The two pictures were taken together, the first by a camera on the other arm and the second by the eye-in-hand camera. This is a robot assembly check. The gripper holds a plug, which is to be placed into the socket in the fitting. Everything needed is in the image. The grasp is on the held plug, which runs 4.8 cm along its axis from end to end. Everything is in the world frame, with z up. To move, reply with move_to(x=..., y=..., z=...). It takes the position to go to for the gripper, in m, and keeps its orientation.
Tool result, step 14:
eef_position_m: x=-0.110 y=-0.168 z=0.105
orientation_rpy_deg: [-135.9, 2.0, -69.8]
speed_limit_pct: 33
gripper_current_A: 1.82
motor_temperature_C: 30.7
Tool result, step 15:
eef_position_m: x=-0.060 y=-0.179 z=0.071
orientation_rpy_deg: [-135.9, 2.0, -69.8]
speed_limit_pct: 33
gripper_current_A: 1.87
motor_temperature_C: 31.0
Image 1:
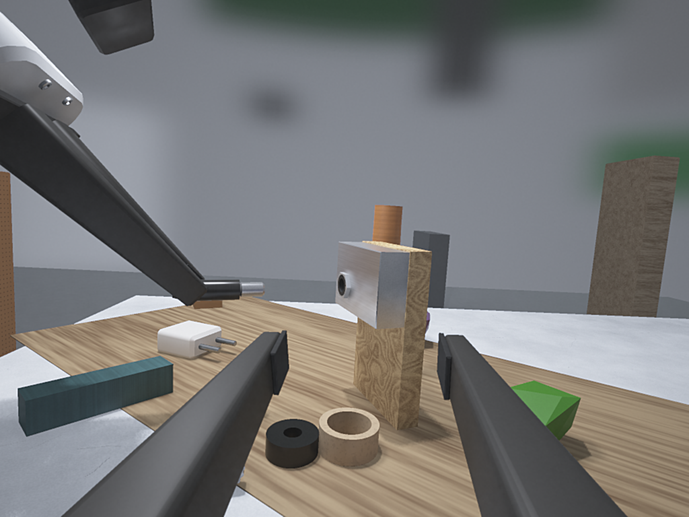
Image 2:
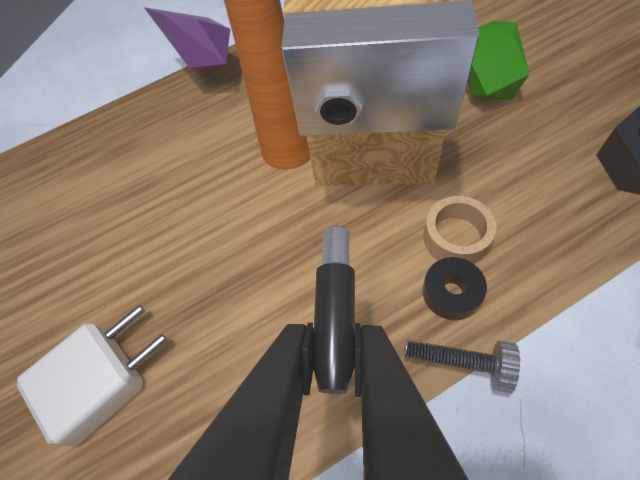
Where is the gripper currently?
x=-0.060 y=-0.179 z=0.071

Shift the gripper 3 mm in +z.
move_to(x=-0.060, y=-0.179, z=0.074)
